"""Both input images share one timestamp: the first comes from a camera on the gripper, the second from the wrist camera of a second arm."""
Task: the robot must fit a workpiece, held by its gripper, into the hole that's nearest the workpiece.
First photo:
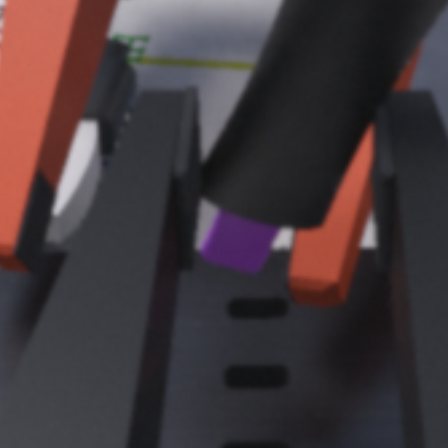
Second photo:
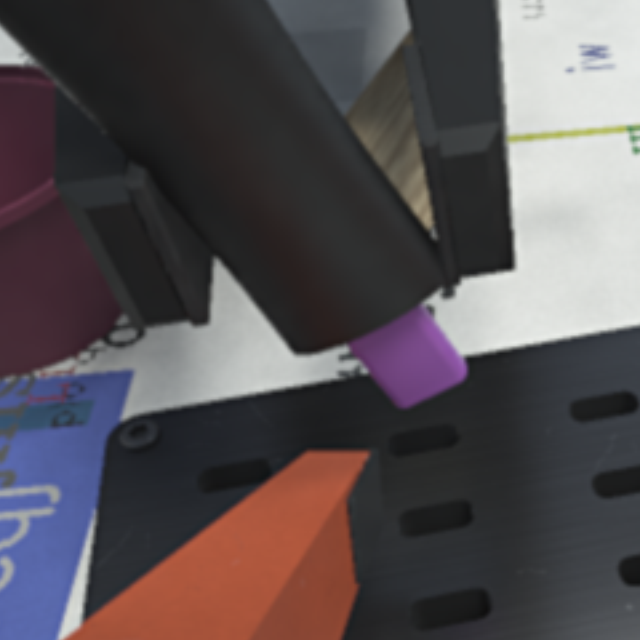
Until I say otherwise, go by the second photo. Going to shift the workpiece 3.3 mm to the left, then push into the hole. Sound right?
No. Tilt the workpiece's rear end 21° to the right and 6° nearer to the camera, pivoting on its lower end. Then make that move, and guide it straight in.
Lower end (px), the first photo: (230, 258)
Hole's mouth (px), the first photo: (256, 376)
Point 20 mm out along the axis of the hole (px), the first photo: (253, 282)
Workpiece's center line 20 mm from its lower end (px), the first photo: (278, 165)
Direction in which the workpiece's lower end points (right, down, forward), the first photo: [-0.36, 0.76, 0.54]
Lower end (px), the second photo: (432, 385)
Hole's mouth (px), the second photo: (435, 518)
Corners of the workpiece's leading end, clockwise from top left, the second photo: (398, 391), (464, 359), (467, 378), (399, 411)
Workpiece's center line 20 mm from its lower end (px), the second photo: (328, 252)
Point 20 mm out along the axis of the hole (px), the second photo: (410, 418)
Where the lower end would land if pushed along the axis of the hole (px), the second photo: (459, 514)
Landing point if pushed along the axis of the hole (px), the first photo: (235, 376)

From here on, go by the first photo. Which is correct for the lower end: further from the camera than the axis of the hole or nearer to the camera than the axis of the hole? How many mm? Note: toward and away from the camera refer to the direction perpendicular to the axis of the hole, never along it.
Further, 0.3 mm
